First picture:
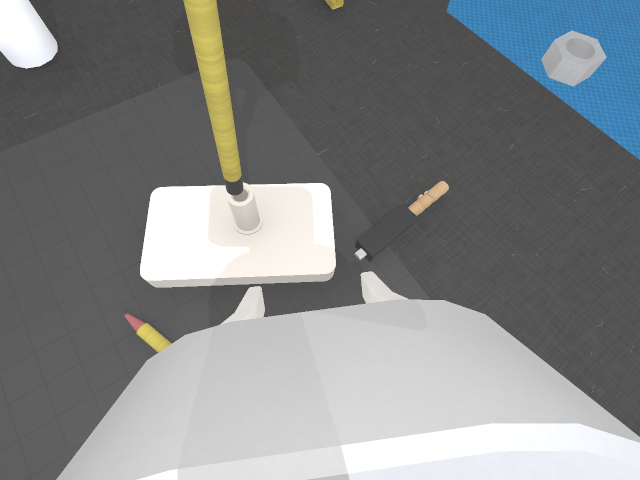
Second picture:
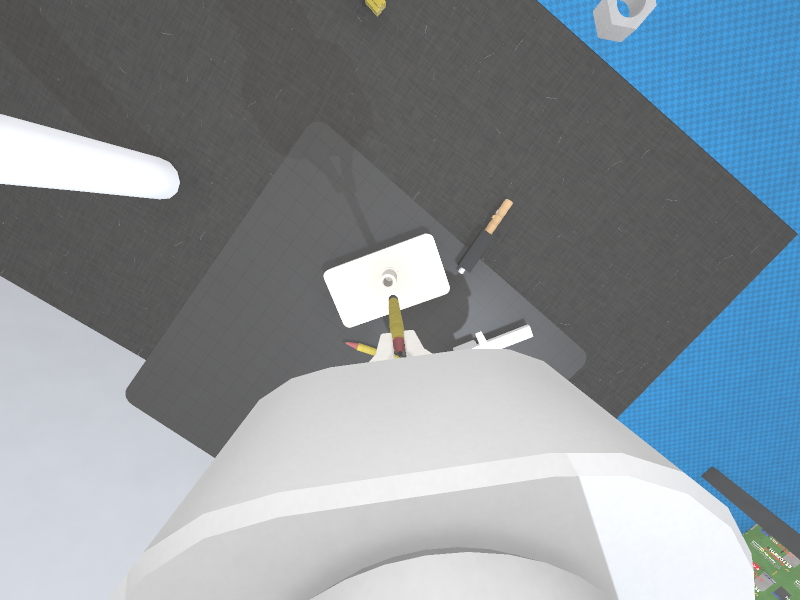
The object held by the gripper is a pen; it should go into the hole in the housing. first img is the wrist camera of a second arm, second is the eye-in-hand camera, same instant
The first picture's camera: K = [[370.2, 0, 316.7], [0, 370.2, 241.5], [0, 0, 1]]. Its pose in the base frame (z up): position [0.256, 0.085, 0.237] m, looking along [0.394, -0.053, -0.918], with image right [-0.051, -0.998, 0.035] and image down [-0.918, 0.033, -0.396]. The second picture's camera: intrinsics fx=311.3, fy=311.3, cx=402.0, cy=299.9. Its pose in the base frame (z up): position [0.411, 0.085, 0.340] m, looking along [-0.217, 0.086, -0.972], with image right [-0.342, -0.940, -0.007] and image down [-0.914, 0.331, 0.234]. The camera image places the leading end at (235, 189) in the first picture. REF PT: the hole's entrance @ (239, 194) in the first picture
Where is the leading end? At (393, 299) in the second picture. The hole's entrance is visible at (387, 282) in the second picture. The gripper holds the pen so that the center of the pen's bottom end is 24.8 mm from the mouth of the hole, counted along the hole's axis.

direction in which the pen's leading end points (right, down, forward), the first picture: [-0.10, 0.40, 0.91]
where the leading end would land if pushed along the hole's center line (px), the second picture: (394, 293)
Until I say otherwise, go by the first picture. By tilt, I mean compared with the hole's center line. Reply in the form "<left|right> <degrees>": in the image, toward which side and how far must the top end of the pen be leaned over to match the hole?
left 4
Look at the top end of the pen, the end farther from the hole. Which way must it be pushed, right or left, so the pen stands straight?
Left
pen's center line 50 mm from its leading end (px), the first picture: (221, 118)
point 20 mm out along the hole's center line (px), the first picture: (233, 174)
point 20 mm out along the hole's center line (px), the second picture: (386, 286)
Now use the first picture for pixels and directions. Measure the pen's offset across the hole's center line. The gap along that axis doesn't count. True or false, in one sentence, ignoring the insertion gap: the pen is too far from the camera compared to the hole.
False, it is not too far from the camera.
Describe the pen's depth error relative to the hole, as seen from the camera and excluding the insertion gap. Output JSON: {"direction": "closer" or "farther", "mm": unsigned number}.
{"direction": "closer", "mm": 12.0}
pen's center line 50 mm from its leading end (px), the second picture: (394, 313)
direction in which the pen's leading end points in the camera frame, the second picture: [-0.06, -0.21, 0.98]
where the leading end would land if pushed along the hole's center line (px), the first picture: (242, 212)
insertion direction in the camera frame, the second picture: [0.01, -0.23, 0.97]
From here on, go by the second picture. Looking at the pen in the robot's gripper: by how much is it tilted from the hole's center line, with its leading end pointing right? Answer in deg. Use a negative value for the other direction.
-4
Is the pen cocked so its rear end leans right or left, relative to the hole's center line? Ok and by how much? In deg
right, 4 degrees
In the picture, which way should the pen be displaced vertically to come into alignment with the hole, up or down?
Up
